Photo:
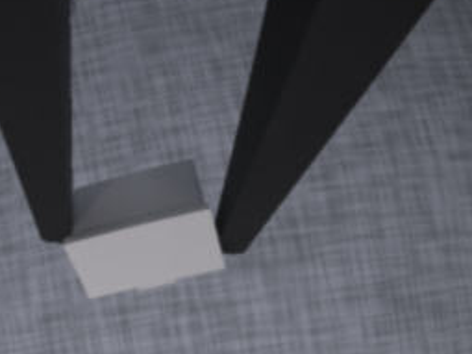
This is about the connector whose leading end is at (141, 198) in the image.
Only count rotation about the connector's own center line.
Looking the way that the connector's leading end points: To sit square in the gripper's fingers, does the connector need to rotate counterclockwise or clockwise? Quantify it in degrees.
Clockwise, 21°
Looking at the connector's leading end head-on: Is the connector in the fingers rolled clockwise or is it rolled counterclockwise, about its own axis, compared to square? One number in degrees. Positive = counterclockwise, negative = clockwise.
-21
